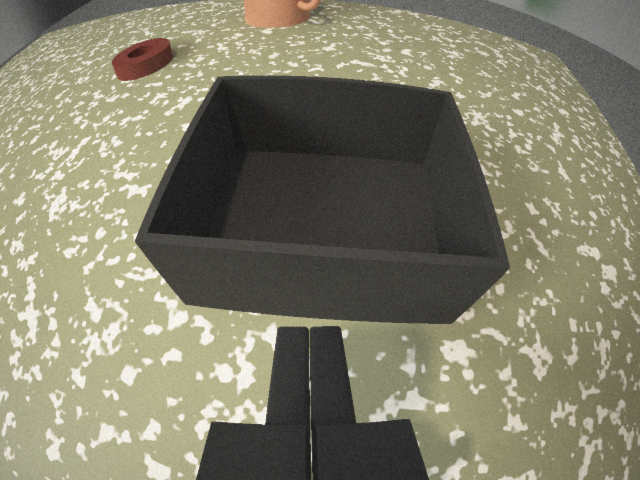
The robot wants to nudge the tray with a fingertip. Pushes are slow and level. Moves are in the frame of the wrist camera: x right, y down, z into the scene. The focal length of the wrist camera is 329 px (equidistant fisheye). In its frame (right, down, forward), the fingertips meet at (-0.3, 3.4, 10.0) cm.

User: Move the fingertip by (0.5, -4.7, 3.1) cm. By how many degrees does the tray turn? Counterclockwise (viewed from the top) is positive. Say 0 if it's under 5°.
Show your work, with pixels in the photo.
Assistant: The push goes from (309, 346) to (323, 206).
In the photo, it goes mostly up.
The center of mass is at (326, 196). Projected to the push's height, it's at (328, 161).
The push's line passes through the center of mass.
Pushing up, through the center of mass, slides it with almost no turn.
Answer: 0

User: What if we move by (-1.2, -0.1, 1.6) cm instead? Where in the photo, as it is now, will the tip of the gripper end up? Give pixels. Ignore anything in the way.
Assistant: (277, 330)

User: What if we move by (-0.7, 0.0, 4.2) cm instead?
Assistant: (295, 316)

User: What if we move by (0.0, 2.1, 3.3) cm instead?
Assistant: (312, 368)

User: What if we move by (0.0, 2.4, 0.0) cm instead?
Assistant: (310, 411)

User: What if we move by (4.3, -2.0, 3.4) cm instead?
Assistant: (412, 272)

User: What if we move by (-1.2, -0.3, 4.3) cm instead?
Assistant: (285, 308)

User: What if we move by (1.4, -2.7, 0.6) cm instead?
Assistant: (352, 261)
